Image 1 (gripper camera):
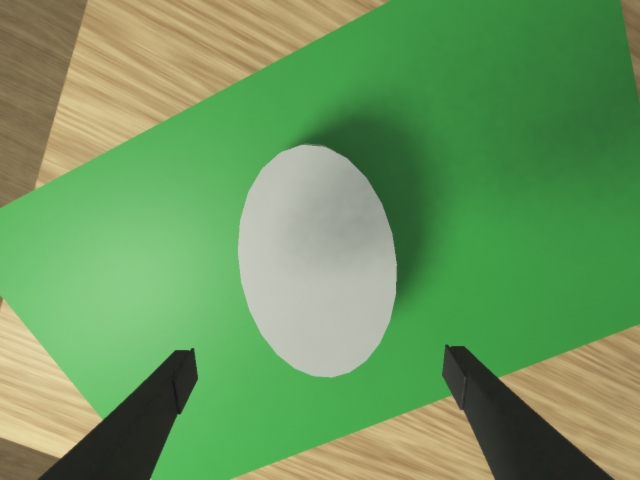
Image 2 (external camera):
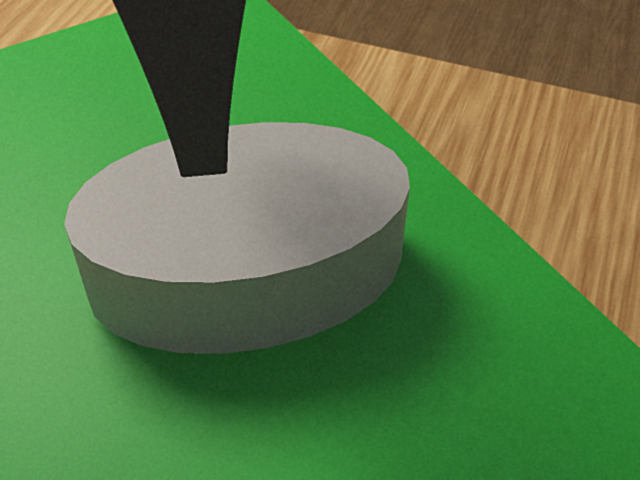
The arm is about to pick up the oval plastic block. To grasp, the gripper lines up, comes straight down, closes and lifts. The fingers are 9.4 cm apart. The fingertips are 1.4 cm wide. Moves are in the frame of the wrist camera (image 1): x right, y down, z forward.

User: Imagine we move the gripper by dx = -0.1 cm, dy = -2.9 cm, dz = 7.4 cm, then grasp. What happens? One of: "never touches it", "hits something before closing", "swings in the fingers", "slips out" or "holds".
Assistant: holds
